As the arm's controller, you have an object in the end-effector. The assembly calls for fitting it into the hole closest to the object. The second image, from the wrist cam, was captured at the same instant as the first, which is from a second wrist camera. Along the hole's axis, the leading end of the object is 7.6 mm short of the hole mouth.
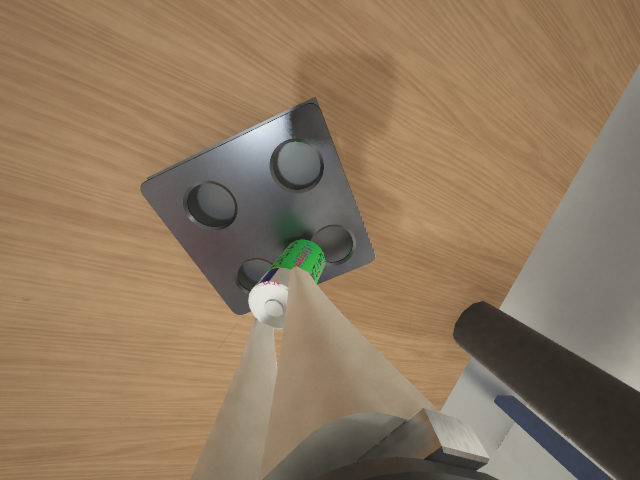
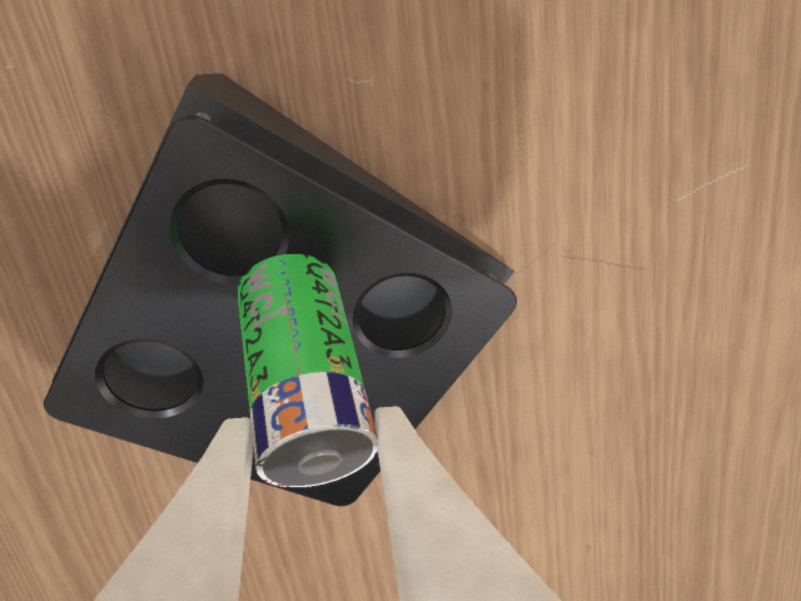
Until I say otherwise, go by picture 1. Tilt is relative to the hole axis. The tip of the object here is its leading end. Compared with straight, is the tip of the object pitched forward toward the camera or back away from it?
The tip is pitched back away from the camera.
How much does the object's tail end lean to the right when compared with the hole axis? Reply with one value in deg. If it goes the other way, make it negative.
-17
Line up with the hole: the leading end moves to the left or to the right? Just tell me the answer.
right
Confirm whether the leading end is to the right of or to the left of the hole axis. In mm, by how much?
19.0 mm left
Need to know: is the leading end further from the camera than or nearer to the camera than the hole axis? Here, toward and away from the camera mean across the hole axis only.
further
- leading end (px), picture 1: [305, 258]
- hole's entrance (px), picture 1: [333, 246]
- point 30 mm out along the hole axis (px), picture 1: [340, 271]
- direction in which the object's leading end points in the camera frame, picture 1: [0.22, -0.37, 0.90]
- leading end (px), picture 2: [287, 288]
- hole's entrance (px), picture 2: [230, 234]
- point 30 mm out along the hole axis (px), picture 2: [215, 292]
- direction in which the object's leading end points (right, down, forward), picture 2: [-0.26, -0.73, 0.63]
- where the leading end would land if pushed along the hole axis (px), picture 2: [288, 274]
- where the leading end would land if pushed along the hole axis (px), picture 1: [304, 252]
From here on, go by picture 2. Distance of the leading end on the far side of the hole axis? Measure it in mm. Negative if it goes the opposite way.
9.6
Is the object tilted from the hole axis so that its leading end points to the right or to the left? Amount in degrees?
11° left
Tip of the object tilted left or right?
Left
